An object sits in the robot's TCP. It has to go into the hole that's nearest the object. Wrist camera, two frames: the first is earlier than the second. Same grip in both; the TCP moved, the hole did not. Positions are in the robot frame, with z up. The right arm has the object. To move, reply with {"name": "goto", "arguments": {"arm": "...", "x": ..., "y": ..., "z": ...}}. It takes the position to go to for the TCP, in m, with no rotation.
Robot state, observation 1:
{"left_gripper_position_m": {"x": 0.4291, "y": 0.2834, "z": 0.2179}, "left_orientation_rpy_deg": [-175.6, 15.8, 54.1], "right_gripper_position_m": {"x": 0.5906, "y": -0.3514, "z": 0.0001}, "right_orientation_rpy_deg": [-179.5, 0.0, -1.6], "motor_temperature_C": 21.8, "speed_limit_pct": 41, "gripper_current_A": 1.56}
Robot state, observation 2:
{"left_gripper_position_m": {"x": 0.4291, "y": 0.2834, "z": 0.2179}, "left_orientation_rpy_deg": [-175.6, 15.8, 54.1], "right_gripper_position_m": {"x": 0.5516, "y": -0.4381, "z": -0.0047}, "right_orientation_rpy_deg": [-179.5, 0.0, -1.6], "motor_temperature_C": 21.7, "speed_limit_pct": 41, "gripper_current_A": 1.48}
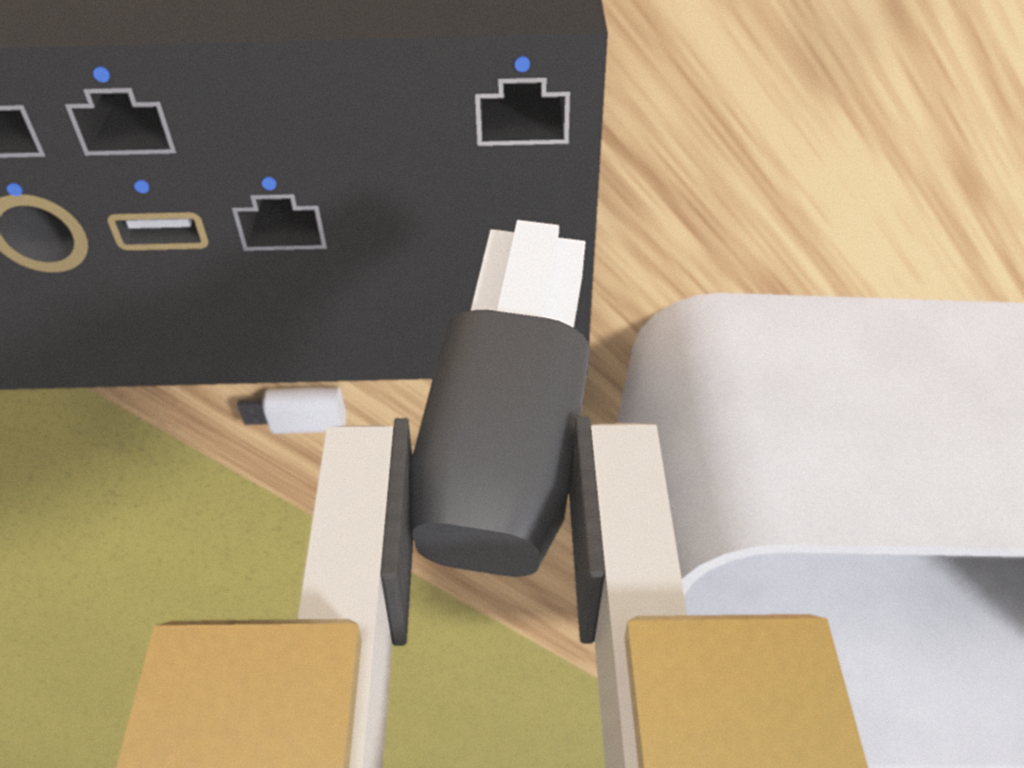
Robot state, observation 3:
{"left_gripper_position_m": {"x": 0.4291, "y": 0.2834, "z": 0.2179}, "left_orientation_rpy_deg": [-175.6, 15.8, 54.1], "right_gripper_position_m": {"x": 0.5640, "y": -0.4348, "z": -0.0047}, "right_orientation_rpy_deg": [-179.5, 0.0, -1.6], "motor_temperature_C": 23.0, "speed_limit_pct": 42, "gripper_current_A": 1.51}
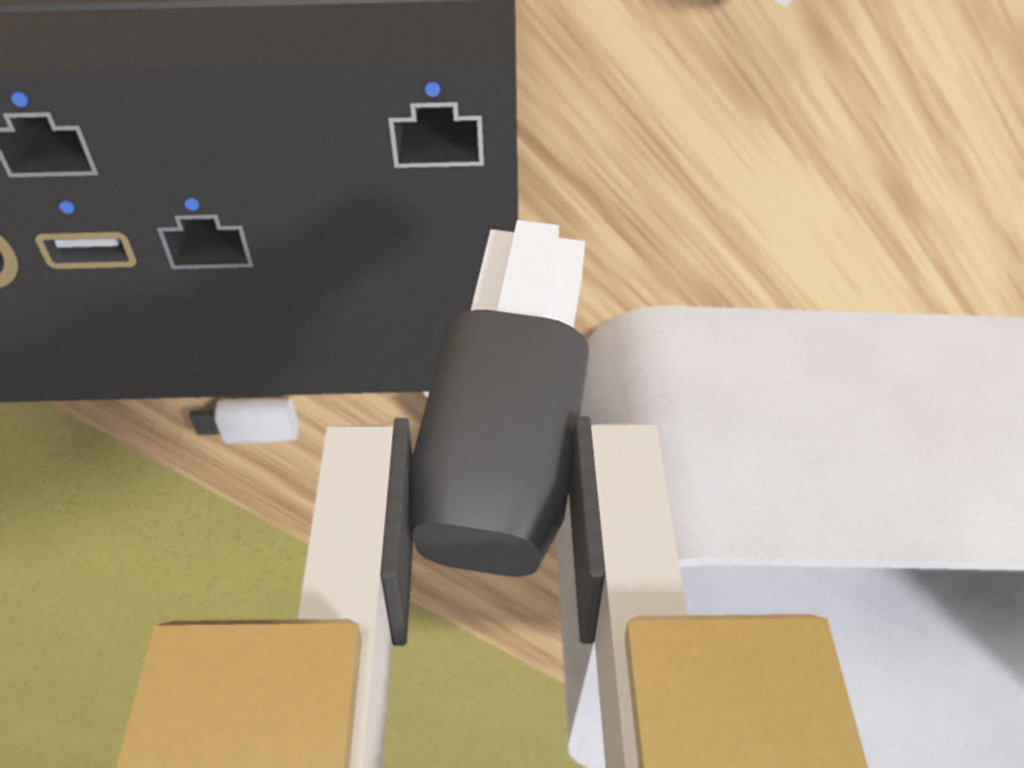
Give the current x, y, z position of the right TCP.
{"x": 0.5640, "y": -0.4348, "z": -0.0047}
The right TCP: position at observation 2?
{"x": 0.5516, "y": -0.4381, "z": -0.0047}
